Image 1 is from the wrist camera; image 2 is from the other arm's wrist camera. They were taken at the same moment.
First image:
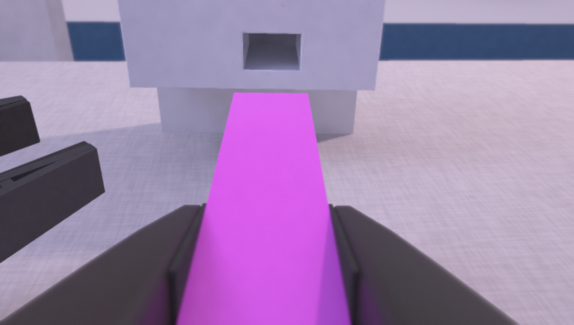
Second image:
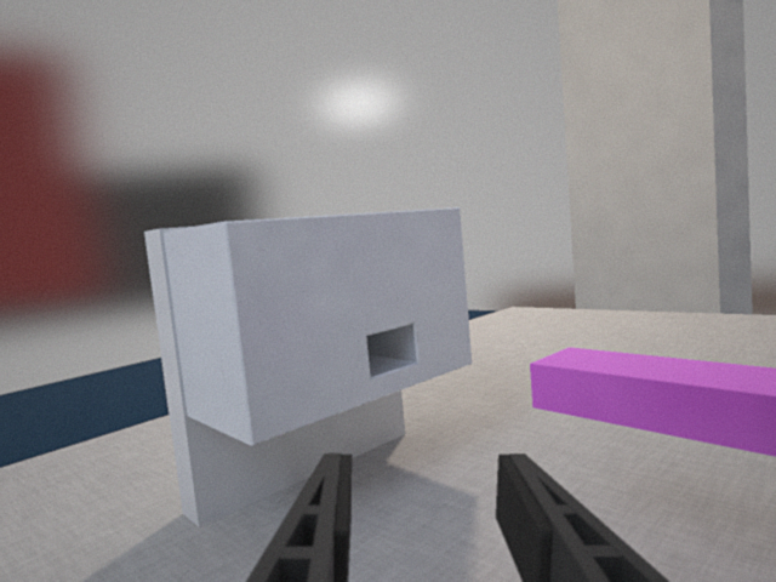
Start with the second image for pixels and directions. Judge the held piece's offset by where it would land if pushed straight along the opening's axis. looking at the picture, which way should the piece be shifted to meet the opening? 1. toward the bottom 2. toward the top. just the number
2
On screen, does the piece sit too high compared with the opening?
No
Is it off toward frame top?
No
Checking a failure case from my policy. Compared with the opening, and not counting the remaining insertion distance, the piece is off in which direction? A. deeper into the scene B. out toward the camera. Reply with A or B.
A
